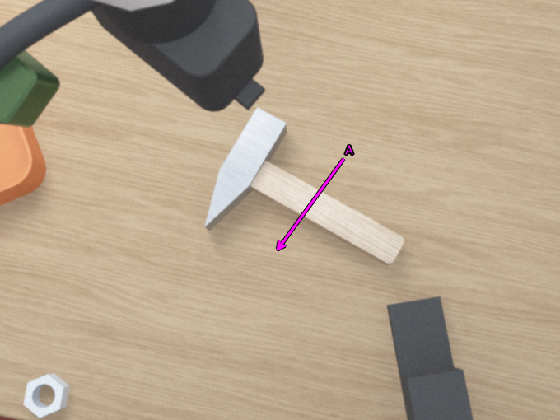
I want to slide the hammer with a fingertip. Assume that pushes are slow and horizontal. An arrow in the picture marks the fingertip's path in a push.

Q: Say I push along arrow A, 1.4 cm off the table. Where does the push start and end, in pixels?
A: From (343, 159) to (277, 249)

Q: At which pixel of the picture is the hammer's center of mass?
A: (252, 166)

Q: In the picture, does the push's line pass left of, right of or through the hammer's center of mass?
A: Right of it

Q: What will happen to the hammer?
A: It slides, and turns clockwise by about 45° (seen from above).
